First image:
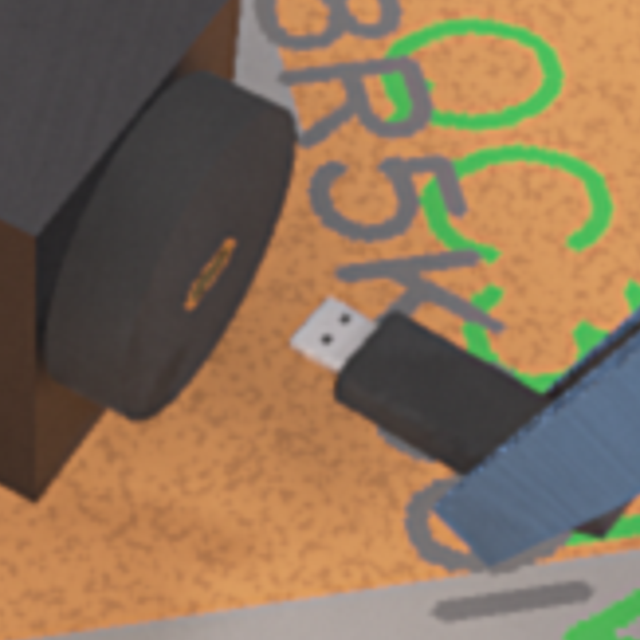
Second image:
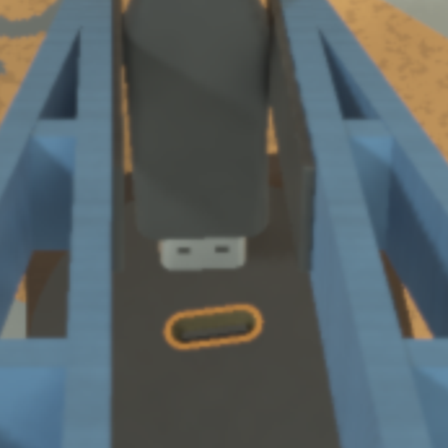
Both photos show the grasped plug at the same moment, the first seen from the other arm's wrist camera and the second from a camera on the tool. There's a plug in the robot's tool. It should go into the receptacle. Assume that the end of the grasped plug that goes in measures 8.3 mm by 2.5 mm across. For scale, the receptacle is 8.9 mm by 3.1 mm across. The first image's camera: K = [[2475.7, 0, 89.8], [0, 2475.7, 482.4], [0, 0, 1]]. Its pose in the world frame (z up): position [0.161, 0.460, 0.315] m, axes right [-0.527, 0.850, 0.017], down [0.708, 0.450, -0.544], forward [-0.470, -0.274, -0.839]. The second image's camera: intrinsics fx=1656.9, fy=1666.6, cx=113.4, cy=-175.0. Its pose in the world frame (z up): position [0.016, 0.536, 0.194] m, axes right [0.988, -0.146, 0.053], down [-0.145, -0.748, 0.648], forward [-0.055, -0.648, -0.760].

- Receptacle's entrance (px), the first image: [209, 273]
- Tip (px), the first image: [309, 321]
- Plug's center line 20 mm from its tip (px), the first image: [465, 413]
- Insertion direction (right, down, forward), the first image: [-0.85, -0.45, 0.27]
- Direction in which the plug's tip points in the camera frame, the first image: [-0.80, -0.51, 0.32]
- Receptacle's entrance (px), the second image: [213, 326]
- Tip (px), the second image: [203, 259]
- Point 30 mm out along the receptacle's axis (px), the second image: [178, 142]
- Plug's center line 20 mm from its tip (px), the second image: [198, 128]
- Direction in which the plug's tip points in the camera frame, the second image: [0.06, 0.75, 0.66]
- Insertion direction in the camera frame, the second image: [0.15, 0.75, 0.65]
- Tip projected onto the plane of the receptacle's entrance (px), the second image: [216, 330]
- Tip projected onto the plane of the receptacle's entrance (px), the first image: [208, 272]
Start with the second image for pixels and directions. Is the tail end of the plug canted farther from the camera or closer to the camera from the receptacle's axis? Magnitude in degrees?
1.0° closer
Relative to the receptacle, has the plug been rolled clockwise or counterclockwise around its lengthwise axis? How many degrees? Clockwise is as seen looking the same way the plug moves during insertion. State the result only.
3.1° clockwise
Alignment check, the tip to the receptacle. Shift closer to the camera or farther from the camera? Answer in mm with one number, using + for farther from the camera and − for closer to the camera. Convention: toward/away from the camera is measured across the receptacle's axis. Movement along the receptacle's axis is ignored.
0.5
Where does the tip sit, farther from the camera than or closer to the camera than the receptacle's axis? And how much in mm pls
0.5 mm closer
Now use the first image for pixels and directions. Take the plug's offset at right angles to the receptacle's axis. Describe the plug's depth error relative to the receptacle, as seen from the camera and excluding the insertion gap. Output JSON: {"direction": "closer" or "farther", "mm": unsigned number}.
{"direction": "closer", "mm": 0.6}
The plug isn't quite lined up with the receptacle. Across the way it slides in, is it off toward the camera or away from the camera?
toward
